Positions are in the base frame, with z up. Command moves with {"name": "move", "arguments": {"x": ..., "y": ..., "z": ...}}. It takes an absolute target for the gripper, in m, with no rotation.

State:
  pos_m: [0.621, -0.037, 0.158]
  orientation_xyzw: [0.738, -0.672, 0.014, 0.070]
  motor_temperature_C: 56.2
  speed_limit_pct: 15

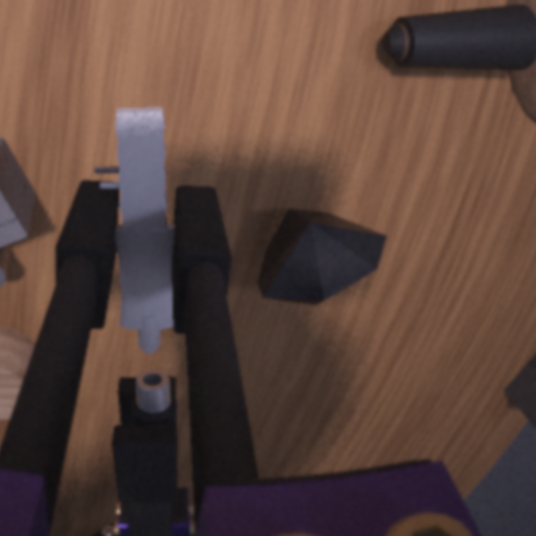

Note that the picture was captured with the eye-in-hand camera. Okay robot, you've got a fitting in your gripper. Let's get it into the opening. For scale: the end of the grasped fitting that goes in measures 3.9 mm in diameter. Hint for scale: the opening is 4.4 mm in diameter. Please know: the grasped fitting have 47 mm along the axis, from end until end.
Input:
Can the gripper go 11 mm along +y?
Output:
{"name": "move", "arguments": {"x": 0.621, "y": -0.026, "z": 0.158}}

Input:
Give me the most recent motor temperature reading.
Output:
56.2 C
